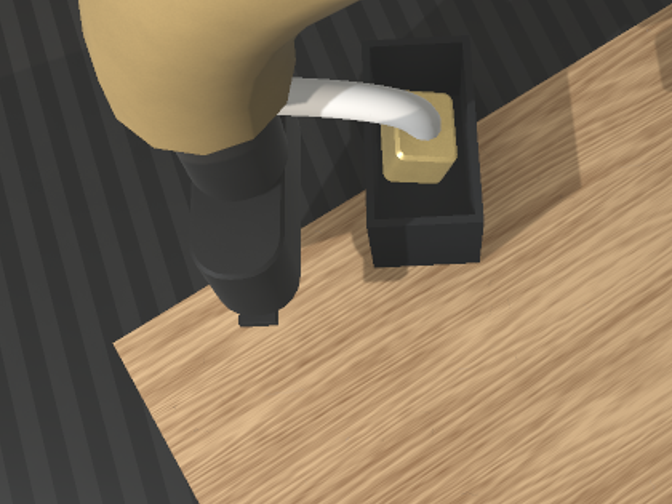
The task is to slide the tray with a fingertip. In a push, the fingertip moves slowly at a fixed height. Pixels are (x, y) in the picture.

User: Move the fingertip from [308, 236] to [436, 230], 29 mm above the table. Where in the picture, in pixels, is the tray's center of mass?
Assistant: [421, 156]

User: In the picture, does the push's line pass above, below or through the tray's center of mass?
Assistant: Below it

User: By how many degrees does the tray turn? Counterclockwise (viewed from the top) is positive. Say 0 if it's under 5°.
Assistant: 33
